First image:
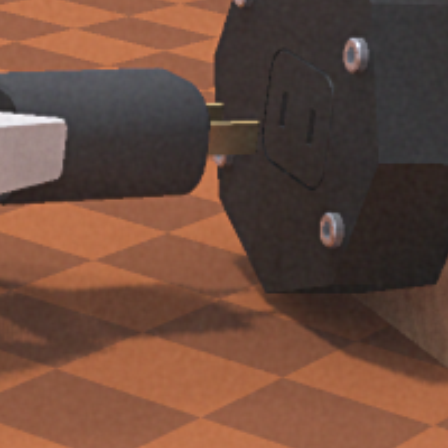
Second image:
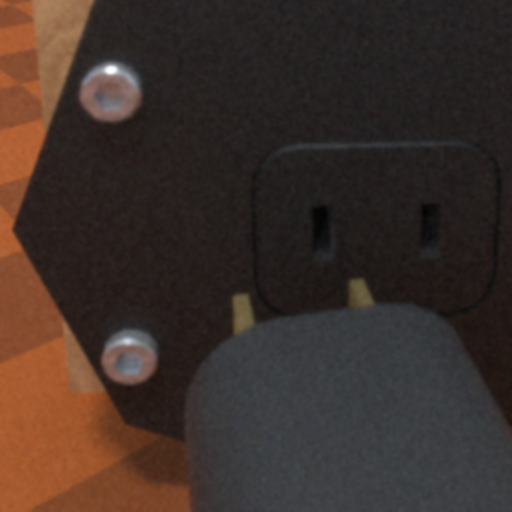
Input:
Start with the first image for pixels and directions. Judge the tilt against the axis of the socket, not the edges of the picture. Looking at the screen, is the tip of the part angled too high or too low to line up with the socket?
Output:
Too high
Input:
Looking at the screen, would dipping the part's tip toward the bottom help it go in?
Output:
Yes
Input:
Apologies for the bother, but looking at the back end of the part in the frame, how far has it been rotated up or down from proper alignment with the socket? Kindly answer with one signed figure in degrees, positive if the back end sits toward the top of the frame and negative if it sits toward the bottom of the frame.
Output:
-2.9°
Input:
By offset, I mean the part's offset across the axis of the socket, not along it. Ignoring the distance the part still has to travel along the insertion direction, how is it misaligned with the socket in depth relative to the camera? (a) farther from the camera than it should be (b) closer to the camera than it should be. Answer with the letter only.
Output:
a
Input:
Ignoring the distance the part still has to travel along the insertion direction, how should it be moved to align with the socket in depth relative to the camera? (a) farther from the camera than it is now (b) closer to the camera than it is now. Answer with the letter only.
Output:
b
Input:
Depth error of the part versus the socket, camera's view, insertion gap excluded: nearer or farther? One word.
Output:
farther
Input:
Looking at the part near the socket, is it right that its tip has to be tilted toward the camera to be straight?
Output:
Yes
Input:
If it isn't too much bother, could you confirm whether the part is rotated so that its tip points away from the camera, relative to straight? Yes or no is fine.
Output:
Yes
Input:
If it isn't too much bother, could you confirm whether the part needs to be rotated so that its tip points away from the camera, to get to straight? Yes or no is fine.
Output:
No
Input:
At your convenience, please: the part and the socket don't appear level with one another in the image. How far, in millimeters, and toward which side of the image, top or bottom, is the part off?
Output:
Toward the bottom, 2.1 mm
